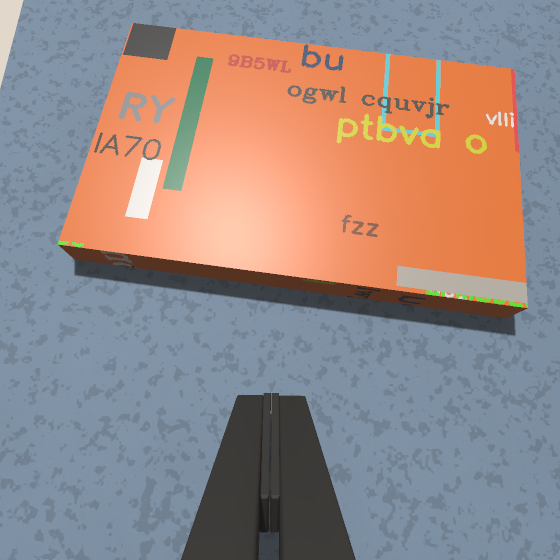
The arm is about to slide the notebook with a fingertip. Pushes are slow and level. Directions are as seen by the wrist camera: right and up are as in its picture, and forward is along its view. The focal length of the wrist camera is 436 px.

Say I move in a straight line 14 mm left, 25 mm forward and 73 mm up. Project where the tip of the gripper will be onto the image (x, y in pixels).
[231, 177]

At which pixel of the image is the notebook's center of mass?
[305, 159]

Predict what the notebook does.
It slides, and turns clockwise by about 15° (seen from above).
